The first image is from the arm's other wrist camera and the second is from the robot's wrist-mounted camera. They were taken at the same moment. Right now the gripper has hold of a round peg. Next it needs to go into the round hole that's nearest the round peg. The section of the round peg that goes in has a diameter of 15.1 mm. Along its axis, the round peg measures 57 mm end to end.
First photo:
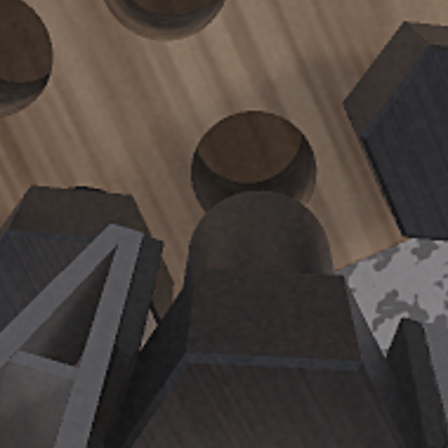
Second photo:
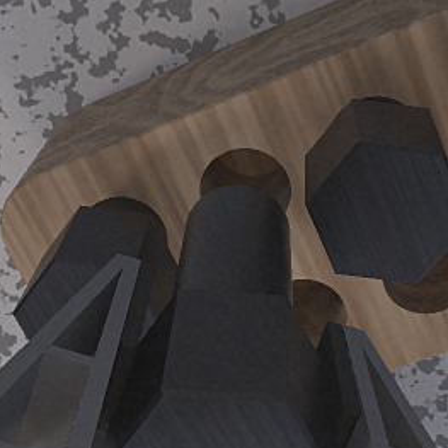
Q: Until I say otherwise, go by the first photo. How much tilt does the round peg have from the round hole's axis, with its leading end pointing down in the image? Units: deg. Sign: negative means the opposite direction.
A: 0
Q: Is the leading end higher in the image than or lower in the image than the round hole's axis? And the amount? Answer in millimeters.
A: 3.6 mm lower
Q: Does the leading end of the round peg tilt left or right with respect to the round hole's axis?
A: Right
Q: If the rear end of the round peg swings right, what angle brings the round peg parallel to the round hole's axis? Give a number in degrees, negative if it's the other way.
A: 2
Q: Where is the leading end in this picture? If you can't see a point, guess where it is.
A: [259, 256]
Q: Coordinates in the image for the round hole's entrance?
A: [253, 173]
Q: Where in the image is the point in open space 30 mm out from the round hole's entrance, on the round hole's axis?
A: [263, 239]
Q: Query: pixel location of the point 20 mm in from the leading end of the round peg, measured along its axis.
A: [260, 318]
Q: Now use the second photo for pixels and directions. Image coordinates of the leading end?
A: [237, 230]
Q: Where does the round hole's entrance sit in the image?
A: [245, 191]
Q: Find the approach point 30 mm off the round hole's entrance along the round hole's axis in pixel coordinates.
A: [233, 272]
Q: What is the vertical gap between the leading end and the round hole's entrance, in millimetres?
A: 23.7
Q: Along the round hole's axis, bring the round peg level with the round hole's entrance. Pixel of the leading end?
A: [246, 171]
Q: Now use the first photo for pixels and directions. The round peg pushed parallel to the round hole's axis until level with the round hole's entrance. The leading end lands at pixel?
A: [252, 201]
